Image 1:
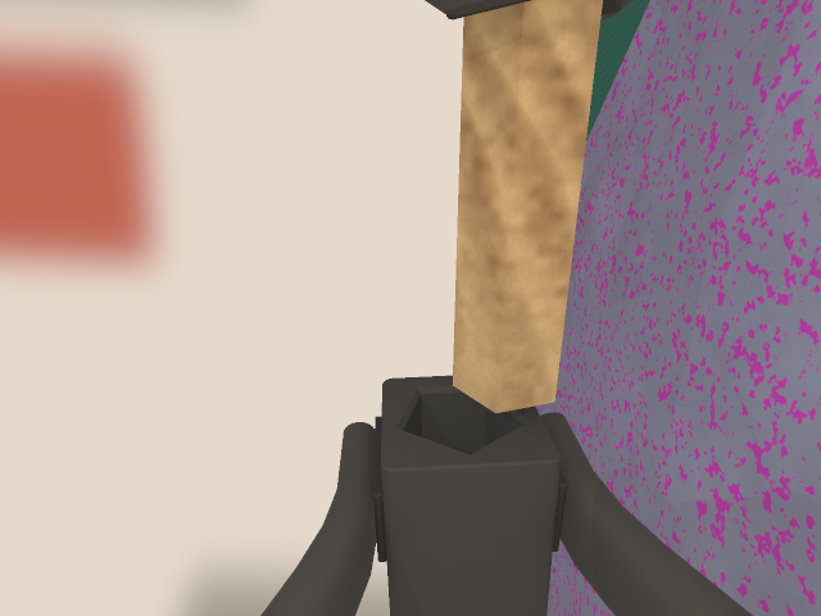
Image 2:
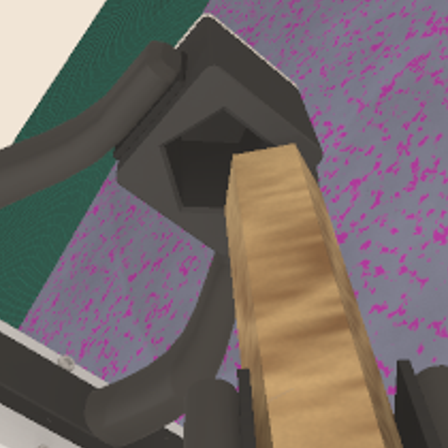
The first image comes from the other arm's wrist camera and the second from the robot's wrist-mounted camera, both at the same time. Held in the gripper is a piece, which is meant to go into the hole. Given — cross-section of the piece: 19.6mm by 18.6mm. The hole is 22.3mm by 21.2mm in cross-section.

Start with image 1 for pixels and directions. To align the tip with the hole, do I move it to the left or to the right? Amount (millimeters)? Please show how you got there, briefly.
Tip at (504, 385), hole at (460, 413)
Gap along the axis ≈ 3.2 mm
Pushed straight in, it lands at (504, 399)
Its miss has a component of 43.7 px to the right
Scale that way ≈ 5.17 px/mm
Offset = 43.7 / 5.17 = 8.5 mm
Answer: left, 8.5 mm
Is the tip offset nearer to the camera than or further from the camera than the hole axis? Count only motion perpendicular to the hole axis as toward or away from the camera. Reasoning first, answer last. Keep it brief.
Image 1: tip at (504, 385), hole at (460, 413)
Image 2: tip at (270, 186), hole at (220, 167)
Let g be the gap along the axis, d the offset away from image 1's camera, and s the offset to the right in image 1
s ≈ 8.4 mm
In image 1 it looks 5.6 mm out along the axis: 0.85 g + 0.53 d - 0.03 s = 5.6
In image 2 it looks 9.5 mm across the axis (right is positive): 0.84 d + 0.55 s = 9.5
Solving: g = 3.3 mm, d = 5.8 mm
Answer: further
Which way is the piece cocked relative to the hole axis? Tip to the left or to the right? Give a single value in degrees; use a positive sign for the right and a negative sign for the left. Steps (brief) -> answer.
Tip at (504, 385)
50 mm back along its center line: (525, 113)
If it were straight, that would be at (515, 113)
The difference has a component of 8.9 px to the right
At about 6.33 px/mm, that's 8.9 / 6.33 = 1.4 mm
Its rear end leans asin(1.4 / 50) = 2° that way, so its tip points to the left
Answer: -2
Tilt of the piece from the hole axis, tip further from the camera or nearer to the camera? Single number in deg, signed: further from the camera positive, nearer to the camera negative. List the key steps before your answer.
If it were straight, the piece would be seen about 61° from end-on
It's seen about 60° from end-on
Its rear end leans 61 - 60 = 1° nearer to the camera, so its tip points further from the camera
Answer: 1
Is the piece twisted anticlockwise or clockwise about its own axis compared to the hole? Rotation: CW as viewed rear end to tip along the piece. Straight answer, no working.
clockwise
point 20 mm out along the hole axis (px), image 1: (460, 315)
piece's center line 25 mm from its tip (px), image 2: (284, 254)
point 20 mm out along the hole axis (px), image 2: (225, 213)
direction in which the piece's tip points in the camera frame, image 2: [-0.08, -0.49, 0.87]
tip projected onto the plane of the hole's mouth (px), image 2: (268, 179)
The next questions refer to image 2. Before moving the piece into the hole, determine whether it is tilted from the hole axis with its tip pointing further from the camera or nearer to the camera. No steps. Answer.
nearer
